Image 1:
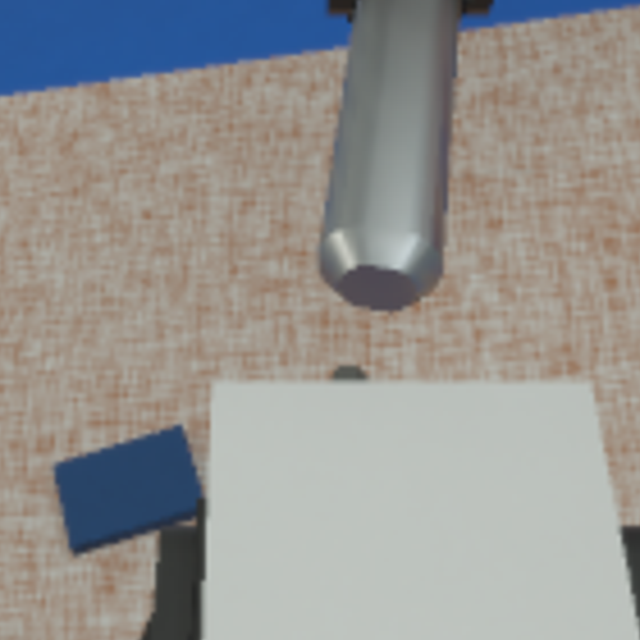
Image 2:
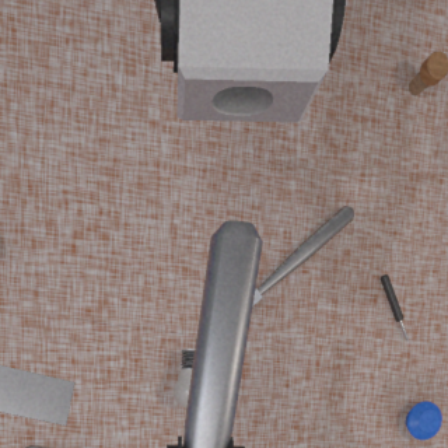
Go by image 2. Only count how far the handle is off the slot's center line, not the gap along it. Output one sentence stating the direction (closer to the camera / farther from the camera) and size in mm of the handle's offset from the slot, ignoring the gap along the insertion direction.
The handle is 4 mm farther from the camera.
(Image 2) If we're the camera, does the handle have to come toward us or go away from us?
toward us
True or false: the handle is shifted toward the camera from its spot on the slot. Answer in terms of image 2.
False
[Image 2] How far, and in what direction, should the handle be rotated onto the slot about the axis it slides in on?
6 degrees clockwise
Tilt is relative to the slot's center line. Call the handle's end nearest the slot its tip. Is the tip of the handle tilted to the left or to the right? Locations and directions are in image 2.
The tip is tilted to the right.
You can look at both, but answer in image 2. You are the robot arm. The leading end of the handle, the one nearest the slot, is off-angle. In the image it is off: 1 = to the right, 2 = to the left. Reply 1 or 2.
1
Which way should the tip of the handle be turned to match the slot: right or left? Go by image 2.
Left
